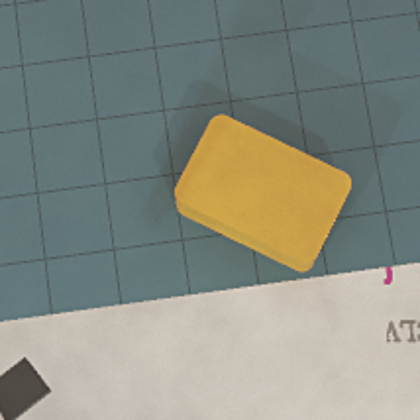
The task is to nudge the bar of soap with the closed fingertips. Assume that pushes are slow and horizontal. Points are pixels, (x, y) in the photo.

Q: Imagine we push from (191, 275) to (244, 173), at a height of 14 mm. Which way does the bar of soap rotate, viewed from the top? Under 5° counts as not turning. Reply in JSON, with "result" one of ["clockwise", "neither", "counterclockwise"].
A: {"result": "clockwise"}
